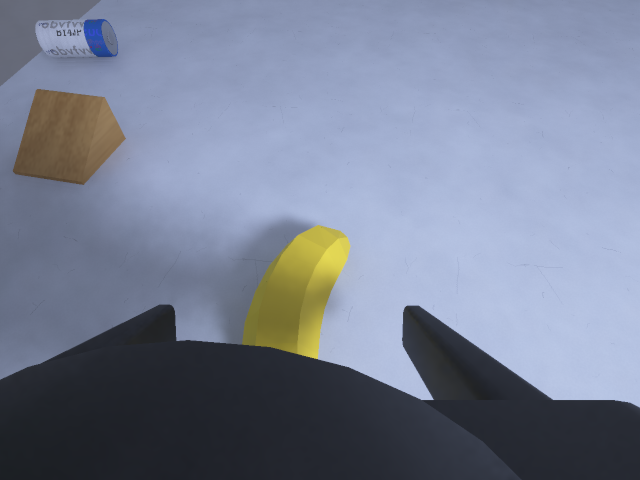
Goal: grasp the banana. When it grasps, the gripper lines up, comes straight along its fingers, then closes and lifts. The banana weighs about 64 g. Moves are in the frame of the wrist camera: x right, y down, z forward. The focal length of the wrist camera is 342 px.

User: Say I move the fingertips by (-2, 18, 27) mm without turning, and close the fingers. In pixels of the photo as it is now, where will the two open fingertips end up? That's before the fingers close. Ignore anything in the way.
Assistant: (195, 350) and (384, 351)

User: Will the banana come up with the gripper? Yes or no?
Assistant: Yes

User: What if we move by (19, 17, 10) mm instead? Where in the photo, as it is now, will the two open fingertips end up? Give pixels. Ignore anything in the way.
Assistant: (233, 361) and (443, 361)
